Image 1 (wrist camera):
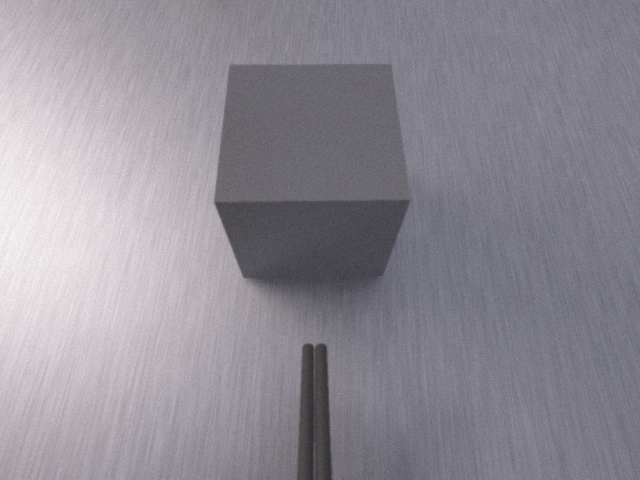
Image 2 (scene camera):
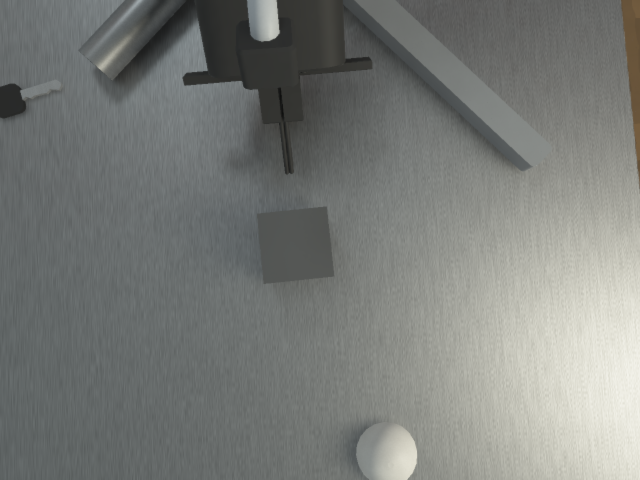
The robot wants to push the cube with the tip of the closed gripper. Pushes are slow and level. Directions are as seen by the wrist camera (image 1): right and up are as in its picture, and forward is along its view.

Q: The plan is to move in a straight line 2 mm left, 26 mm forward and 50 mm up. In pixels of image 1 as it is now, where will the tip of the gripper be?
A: [309, 190]

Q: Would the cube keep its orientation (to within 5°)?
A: Yes.

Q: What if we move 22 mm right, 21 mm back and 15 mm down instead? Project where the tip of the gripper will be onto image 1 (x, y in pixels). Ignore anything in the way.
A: [413, 459]
